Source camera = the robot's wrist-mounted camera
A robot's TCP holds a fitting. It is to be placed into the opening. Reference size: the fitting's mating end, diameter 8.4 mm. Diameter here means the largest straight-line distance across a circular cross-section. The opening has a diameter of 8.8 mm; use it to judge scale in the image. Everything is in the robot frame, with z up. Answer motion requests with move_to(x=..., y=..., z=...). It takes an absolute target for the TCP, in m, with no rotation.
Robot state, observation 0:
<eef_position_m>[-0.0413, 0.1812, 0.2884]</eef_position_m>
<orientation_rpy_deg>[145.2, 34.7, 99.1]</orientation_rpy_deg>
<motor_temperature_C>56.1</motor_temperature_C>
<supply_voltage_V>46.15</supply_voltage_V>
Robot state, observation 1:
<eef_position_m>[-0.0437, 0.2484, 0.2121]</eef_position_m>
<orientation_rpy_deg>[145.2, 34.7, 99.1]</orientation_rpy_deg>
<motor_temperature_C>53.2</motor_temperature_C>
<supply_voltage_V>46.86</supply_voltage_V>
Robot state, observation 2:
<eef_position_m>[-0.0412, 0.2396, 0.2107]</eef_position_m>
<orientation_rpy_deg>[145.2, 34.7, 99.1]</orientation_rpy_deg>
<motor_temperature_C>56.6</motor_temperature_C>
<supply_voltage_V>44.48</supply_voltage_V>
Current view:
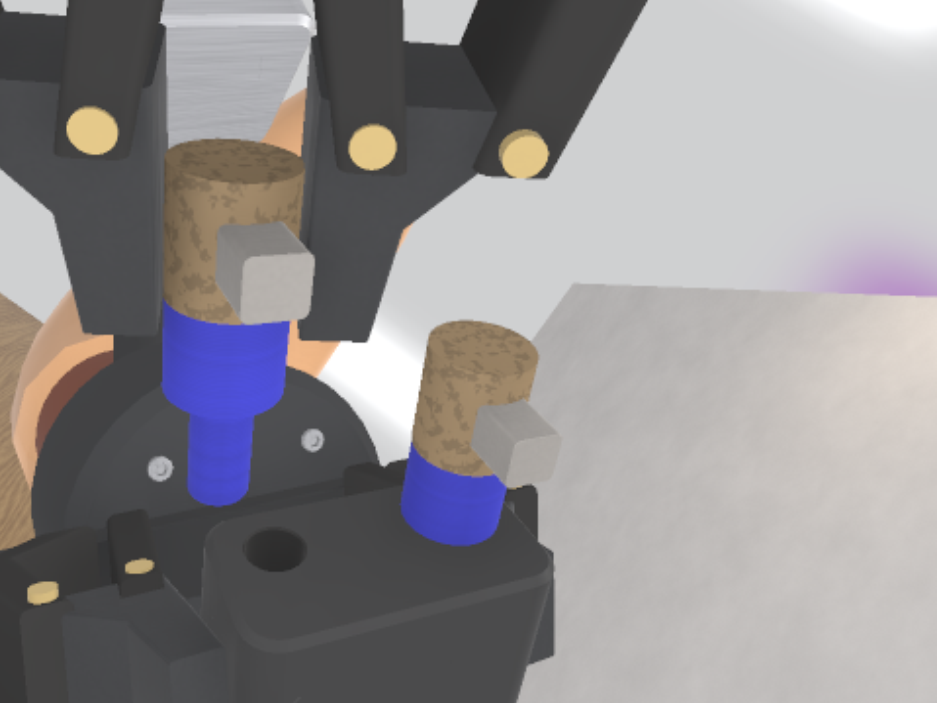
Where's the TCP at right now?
[-0.0412, 0.2396, 0.2107]
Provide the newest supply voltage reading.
44.48 V
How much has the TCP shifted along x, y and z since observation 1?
[0.0025, -0.0088, -0.0014]
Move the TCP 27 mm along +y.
move_to(x=-0.0412, y=0.2666, z=0.2107)
